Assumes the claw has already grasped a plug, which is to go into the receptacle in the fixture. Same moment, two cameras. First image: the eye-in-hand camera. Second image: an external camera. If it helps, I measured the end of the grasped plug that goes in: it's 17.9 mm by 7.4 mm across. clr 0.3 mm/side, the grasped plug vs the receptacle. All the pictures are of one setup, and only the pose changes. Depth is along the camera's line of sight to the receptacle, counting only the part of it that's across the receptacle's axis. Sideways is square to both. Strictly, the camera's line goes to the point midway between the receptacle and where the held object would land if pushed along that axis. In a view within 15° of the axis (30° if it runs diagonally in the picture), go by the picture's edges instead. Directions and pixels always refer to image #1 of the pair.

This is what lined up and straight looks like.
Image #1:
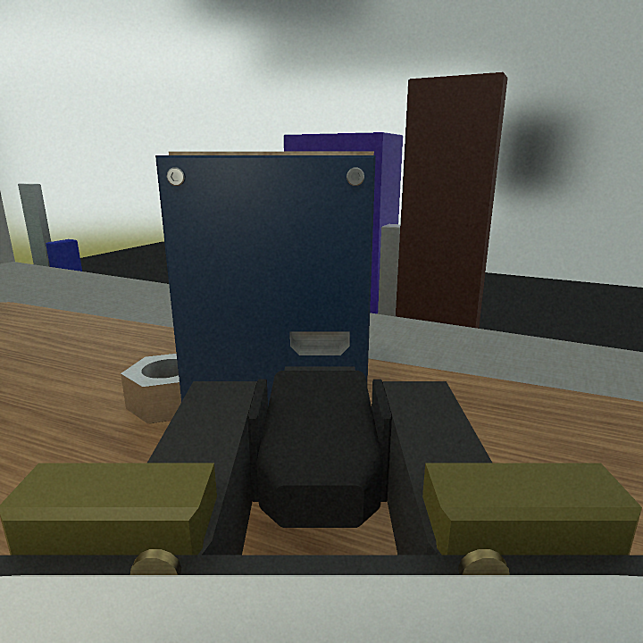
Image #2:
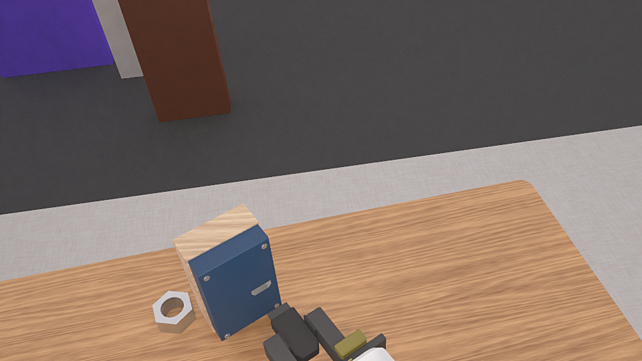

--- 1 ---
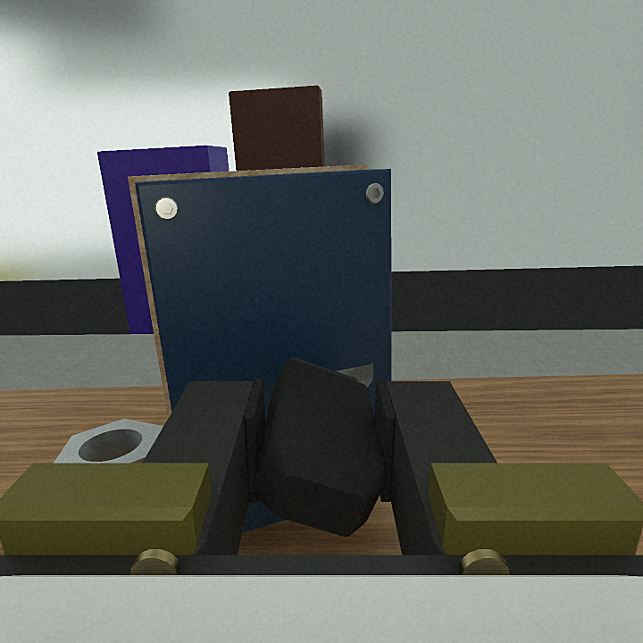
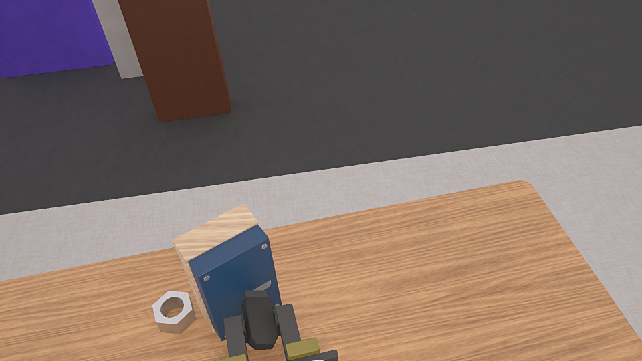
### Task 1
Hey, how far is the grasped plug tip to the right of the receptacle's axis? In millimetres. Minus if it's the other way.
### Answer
-3.8

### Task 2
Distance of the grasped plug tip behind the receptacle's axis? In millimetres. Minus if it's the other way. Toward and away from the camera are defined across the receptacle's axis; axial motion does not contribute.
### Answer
-7.9
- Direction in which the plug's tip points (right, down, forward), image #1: [0.00, -0.33, 0.94]
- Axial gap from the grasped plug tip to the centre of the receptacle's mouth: 3.0 mm

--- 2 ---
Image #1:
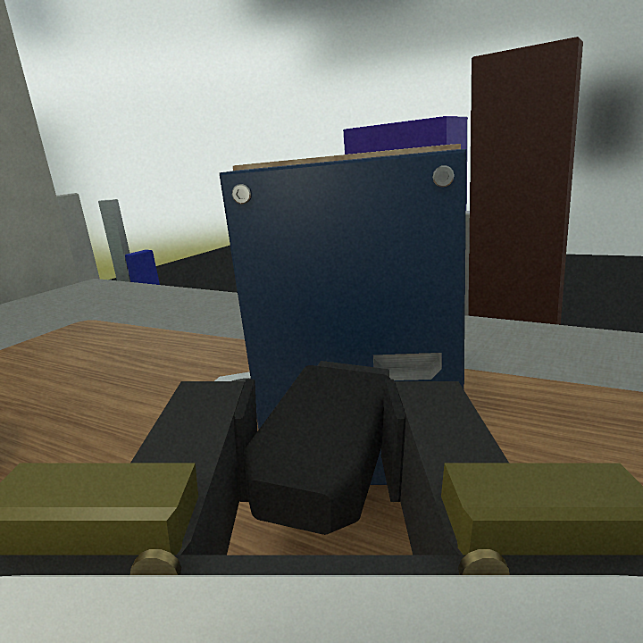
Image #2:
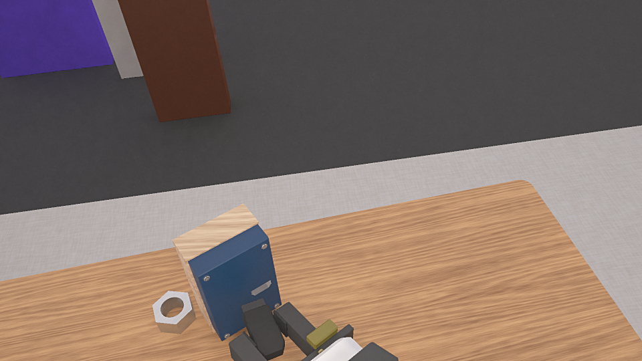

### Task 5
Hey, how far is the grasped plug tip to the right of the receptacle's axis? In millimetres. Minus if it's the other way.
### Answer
-14.0

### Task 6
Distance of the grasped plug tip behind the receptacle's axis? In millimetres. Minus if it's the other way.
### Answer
-1.7
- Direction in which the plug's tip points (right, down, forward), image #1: [0.29, -0.35, 0.89]
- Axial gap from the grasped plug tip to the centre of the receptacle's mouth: 10.2 mm

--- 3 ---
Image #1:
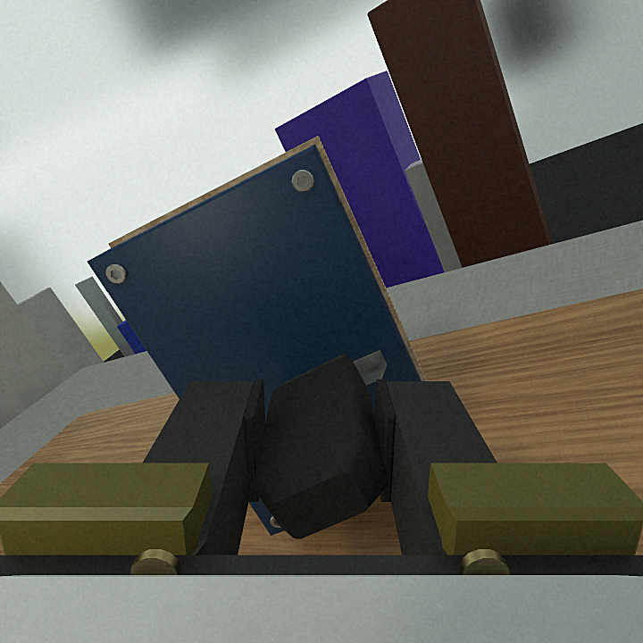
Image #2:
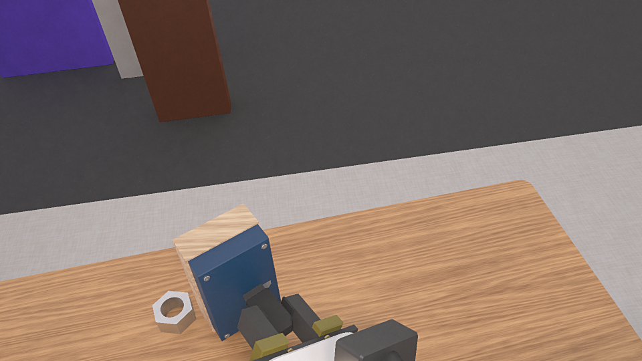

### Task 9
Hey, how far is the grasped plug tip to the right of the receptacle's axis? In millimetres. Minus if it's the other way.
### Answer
-8.6

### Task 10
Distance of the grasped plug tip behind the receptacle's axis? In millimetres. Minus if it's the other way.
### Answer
0.0
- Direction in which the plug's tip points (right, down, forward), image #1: [0.00, -0.33, 0.94]
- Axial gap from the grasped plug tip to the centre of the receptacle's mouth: 0.5 mm

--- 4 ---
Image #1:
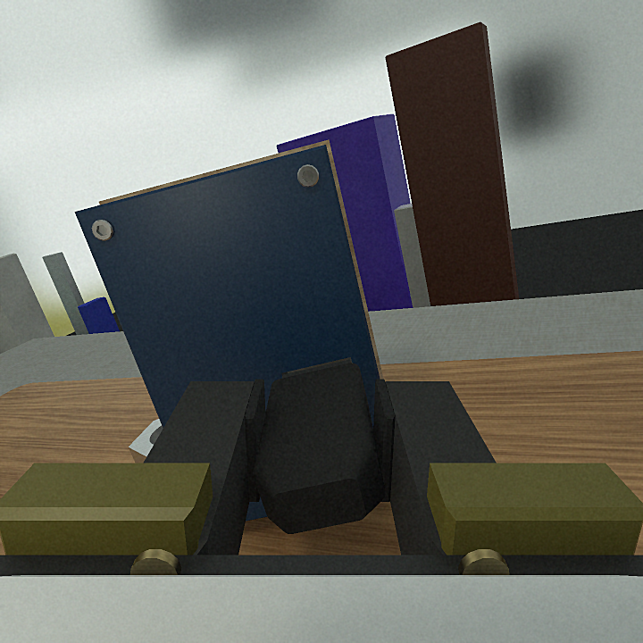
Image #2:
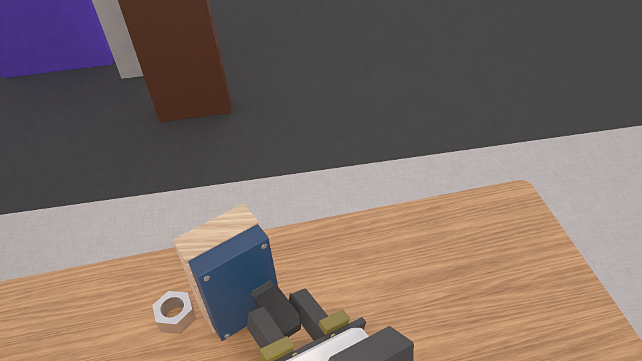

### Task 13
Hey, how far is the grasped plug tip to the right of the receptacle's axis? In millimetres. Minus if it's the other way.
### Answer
0.0

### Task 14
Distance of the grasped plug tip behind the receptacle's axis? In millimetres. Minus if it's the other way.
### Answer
0.1
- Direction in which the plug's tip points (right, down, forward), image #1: [0.00, -0.33, 0.94]
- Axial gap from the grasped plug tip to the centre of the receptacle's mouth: 0.1 mm
